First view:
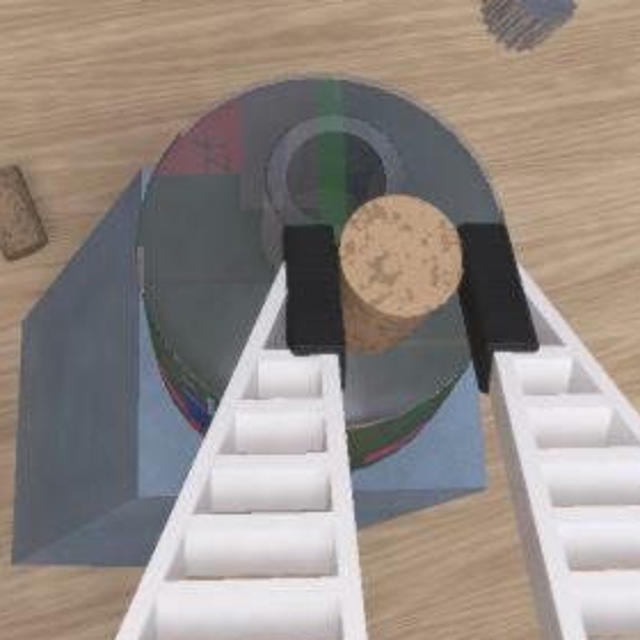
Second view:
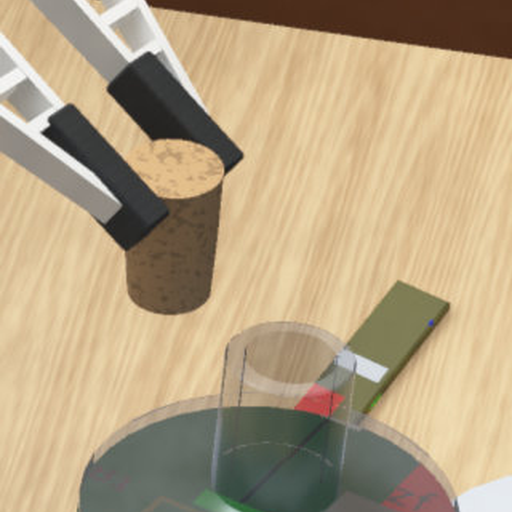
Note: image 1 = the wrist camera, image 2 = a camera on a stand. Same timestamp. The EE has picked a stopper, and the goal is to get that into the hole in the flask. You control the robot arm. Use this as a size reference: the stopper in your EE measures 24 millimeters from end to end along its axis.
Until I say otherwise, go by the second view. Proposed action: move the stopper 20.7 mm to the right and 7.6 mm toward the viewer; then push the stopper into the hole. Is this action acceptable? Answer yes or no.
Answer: No. Swing the stopper's rear end 3 degrees to the right and 5 degrees away from the viewer, pivoting on its leading end. Then make that move, and push it straight in.
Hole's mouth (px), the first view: (336, 177)
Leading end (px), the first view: (364, 308)
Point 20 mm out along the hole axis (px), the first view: (346, 125)
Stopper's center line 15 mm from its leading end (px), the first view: (386, 276)
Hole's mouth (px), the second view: (291, 357)
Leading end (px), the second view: (169, 289)
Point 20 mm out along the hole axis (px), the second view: (304, 254)
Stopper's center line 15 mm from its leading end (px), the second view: (171, 216)
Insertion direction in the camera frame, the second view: [-0.20, 0.83, 0.52]
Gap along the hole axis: 5.6 mm
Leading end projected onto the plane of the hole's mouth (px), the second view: (166, 317)
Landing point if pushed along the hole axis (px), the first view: (361, 318)
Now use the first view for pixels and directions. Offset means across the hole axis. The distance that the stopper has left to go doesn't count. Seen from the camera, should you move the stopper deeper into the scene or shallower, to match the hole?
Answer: Deeper
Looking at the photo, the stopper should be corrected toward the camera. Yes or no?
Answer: No
